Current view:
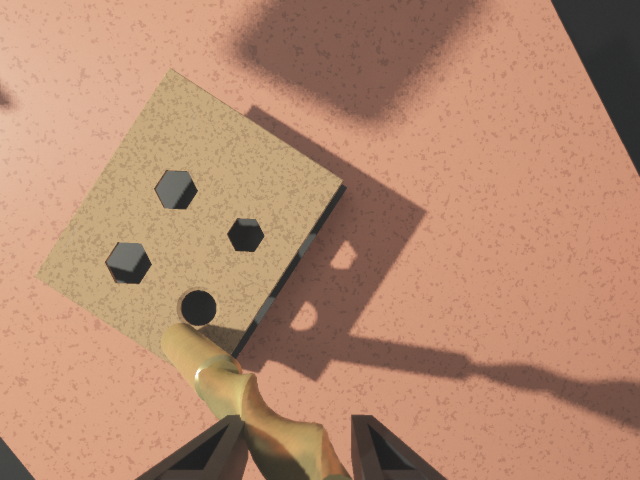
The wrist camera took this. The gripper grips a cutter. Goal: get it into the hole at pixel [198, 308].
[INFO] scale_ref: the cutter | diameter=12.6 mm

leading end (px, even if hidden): [179, 340]
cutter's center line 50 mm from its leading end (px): [222, 382]
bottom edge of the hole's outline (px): [198, 326]
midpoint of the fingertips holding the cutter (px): [299, 436]
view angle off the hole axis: 17°
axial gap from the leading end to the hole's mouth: 6.5 mm
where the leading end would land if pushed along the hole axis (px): [184, 336]
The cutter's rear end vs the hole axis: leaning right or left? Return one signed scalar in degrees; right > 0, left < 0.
29
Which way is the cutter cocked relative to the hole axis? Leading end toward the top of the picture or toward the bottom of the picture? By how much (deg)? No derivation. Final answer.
up, 1°
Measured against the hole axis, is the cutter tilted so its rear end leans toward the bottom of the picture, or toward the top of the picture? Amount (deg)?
down, 1°
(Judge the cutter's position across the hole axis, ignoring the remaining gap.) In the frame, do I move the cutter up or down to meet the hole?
up
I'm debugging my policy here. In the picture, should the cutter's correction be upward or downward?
Upward
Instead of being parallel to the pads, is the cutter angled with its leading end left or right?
left
